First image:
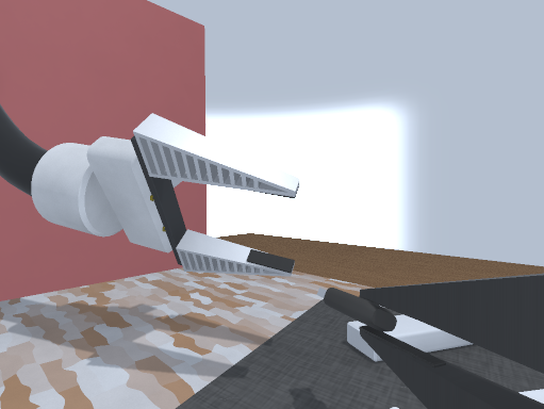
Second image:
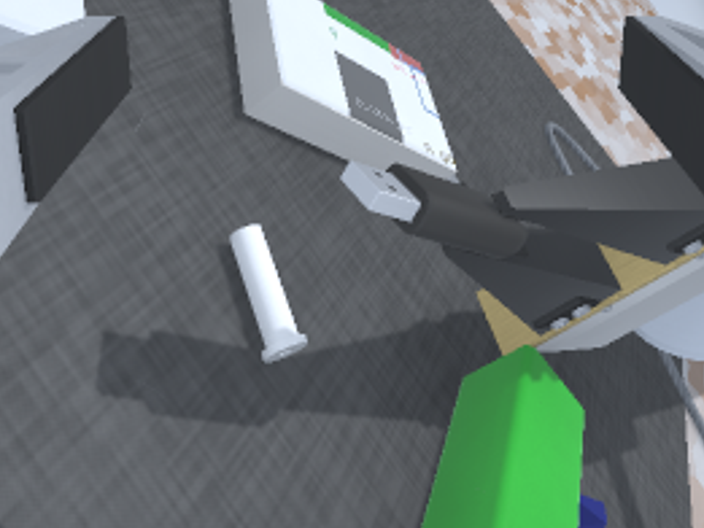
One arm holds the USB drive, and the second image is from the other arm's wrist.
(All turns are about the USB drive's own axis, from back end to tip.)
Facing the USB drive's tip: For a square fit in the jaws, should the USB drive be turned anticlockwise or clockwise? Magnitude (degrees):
clockwise, 26 degrees

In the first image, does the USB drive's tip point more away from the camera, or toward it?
away

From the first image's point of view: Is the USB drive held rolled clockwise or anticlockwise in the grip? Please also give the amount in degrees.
clockwise, 26 degrees

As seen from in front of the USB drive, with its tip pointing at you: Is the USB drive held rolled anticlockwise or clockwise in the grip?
anticlockwise
